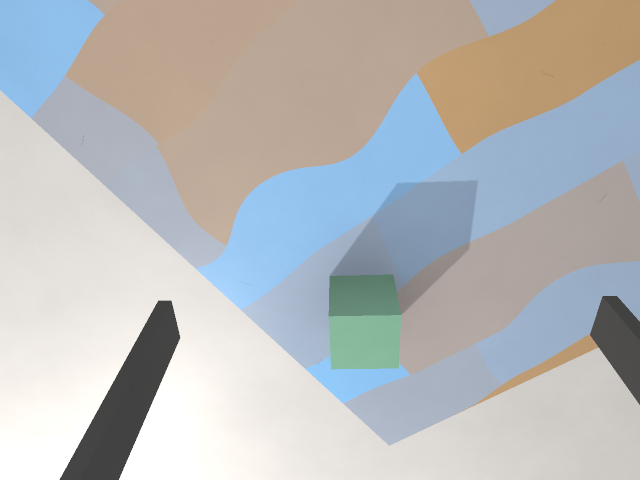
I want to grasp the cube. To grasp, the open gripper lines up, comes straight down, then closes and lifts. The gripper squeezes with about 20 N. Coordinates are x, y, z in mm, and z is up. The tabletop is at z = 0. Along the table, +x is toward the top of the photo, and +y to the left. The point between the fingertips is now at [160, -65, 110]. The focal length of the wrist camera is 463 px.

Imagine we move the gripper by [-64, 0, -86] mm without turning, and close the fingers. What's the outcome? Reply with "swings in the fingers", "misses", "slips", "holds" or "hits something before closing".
holds

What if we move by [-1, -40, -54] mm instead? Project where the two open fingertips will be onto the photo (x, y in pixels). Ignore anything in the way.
[335, 224] and [636, 219]

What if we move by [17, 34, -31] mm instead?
[86, 204] and [439, 198]

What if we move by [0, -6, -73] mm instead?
[247, 199] and [516, 193]

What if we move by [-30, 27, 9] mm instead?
[86, 425] and [473, 425]

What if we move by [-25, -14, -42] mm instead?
[260, 298] and [554, 295]
